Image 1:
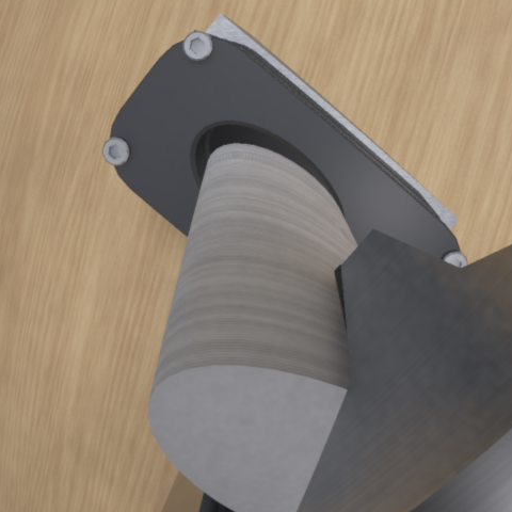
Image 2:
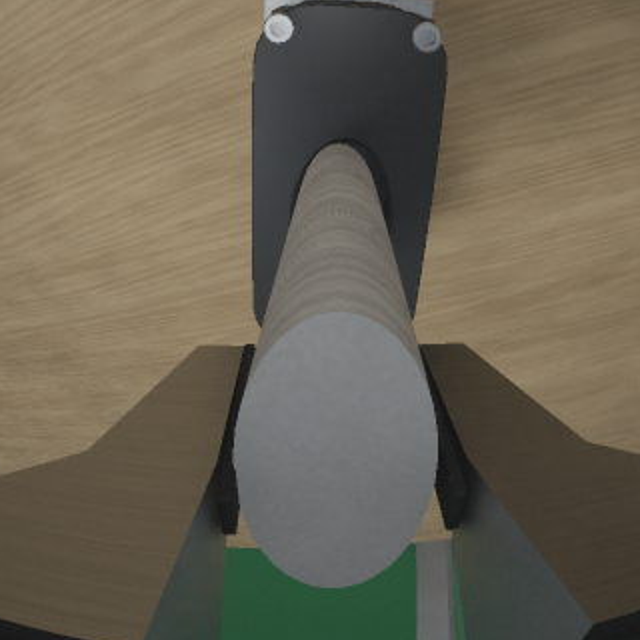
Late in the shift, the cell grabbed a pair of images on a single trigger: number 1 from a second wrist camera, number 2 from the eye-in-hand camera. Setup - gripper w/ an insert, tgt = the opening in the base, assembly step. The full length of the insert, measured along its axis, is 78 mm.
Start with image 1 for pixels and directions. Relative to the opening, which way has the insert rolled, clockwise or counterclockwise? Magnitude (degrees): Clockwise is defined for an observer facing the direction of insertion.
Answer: counterclockwise, 2 degrees
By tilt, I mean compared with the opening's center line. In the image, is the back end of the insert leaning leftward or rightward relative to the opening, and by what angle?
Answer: Rightward, 7°
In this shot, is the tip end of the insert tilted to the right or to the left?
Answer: It's tilted to the left.
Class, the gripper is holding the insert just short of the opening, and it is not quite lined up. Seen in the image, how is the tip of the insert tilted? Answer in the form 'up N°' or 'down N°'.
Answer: up 4°
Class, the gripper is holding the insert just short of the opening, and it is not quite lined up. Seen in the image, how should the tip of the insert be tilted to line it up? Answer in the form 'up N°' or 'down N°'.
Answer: down 4°
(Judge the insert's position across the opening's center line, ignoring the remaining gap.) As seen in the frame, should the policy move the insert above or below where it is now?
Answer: Above
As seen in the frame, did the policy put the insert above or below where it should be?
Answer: Below
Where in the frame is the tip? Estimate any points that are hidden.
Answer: (278, 202)
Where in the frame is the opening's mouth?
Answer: (267, 192)
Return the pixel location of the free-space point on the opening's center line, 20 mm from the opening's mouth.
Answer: (259, 216)
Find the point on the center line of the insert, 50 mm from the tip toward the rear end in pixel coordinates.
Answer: (299, 321)
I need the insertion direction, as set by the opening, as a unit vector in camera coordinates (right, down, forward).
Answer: [0.04, -0.19, 0.98]
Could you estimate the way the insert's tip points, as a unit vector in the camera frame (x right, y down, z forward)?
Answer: [-0.07, -0.26, 0.96]
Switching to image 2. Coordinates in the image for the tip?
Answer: (337, 222)
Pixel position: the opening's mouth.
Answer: (340, 223)
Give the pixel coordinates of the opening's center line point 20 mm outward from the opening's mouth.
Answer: (342, 267)
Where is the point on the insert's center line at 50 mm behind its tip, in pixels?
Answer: (336, 334)
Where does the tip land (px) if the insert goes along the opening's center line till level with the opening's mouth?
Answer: (337, 213)
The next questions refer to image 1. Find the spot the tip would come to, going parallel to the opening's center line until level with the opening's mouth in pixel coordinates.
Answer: (279, 196)
